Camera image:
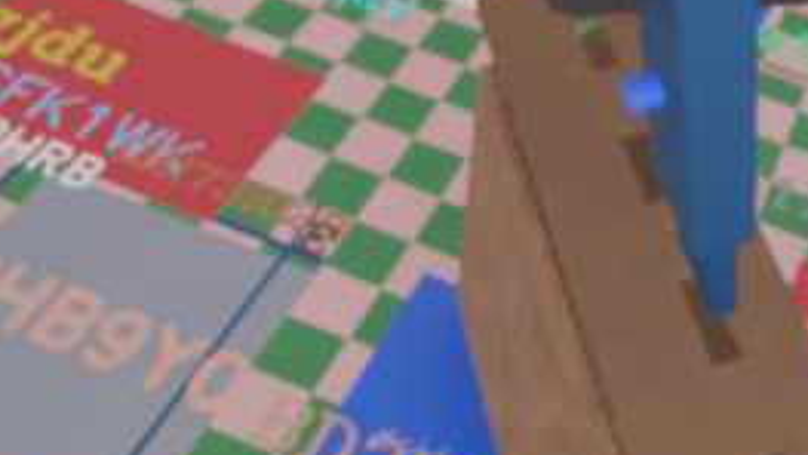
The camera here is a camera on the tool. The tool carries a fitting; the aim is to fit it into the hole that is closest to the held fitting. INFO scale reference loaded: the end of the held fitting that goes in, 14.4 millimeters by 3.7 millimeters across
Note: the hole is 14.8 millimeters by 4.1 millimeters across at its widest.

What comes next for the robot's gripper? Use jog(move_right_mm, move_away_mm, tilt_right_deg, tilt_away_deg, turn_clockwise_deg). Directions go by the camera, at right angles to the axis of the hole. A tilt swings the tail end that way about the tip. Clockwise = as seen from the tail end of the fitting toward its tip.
jog(0.2, 0.0, 0, 0, 0)
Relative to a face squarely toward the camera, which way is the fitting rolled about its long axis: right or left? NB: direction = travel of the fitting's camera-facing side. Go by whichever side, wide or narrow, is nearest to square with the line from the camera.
Right
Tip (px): (707, 276)
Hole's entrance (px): (710, 315)
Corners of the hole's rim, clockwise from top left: (680, 279), (706, 271), (741, 353), (714, 362)
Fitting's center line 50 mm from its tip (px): (695, 32)
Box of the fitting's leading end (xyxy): [679, 234, 736, 320]
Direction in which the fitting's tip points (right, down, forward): [0.04, 0.65, 0.76]
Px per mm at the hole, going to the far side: 6.0
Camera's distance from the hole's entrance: 18.3 cm
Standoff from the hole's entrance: 10.8 mm
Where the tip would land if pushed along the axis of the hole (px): (708, 315)
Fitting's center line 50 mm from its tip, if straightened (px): (695, 32)
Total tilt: 0.0°
